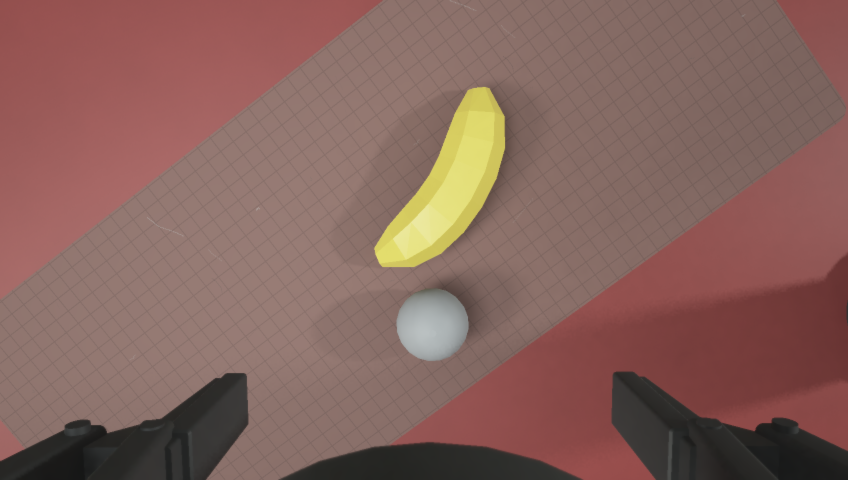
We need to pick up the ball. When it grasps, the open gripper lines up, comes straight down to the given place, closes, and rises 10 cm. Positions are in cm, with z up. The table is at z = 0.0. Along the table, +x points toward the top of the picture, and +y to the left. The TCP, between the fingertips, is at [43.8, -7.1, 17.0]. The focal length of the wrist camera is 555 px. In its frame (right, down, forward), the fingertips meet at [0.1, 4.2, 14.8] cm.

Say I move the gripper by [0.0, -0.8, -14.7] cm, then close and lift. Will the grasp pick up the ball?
No

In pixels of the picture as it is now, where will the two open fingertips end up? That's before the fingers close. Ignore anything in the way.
[352, 293] and [535, 292]

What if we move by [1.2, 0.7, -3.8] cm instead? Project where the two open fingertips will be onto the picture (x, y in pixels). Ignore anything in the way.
[261, 320] and [553, 319]

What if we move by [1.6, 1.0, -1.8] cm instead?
[234, 323] and [560, 321]

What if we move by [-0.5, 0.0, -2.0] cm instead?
[270, 390] and [589, 389]

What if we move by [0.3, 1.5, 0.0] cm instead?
[193, 386] and [556, 385]
